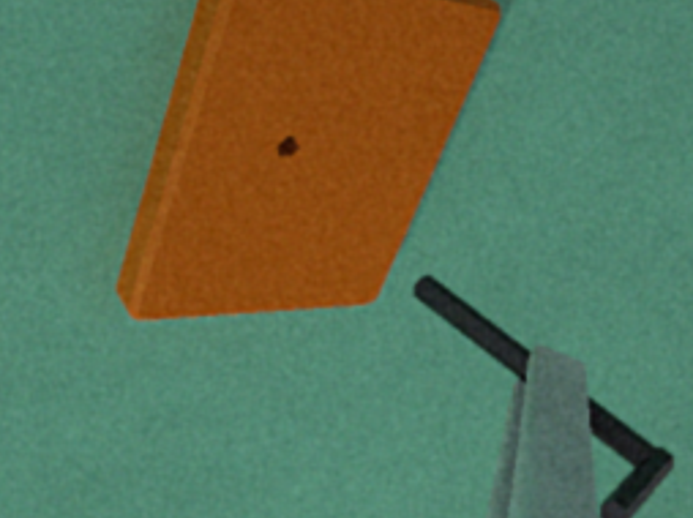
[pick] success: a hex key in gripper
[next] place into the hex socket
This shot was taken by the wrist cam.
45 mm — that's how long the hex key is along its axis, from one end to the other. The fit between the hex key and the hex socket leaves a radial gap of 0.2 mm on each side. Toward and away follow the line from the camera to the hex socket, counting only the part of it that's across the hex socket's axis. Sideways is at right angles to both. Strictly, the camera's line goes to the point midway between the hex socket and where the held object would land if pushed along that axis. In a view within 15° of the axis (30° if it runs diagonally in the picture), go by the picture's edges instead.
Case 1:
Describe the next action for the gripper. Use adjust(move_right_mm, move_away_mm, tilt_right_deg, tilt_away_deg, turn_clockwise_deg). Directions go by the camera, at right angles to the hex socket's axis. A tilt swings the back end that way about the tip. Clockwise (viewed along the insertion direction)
adjust(-1.8, -2.3, -12, -17, 0)
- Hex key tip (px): [419, 283]
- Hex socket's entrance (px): [288, 146]
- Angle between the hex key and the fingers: 64 degrees
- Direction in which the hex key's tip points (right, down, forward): [-0.78, -0.58, 0.24]
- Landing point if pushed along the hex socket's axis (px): [304, 147]
